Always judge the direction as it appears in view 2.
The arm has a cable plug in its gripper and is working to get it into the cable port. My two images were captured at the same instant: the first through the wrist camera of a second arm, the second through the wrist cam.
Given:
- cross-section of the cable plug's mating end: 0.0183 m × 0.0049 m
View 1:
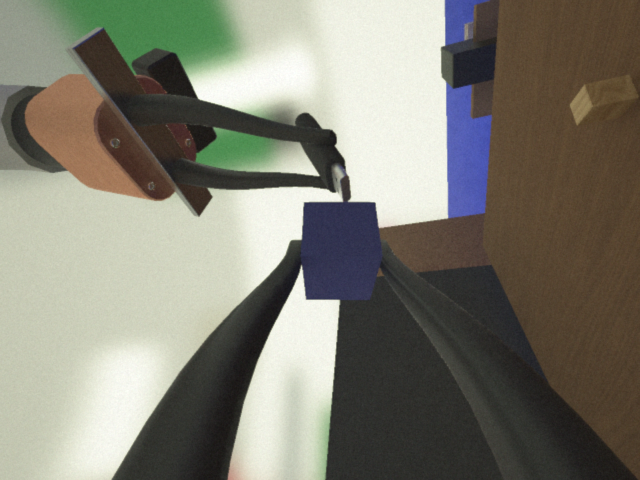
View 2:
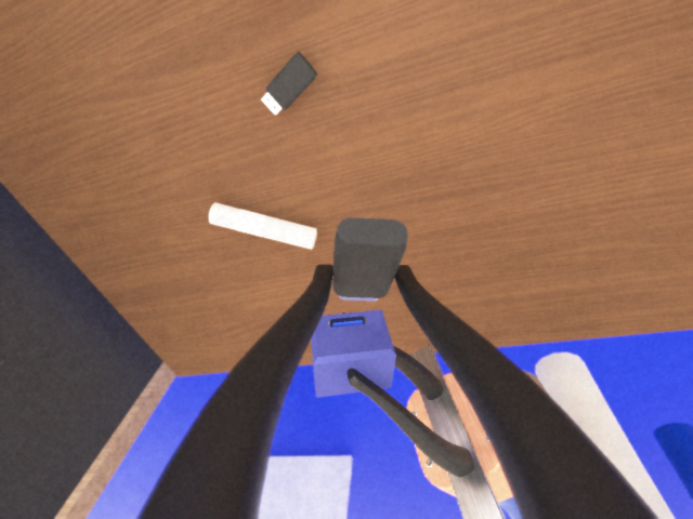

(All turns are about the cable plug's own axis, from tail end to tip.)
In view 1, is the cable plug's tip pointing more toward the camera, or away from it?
Toward
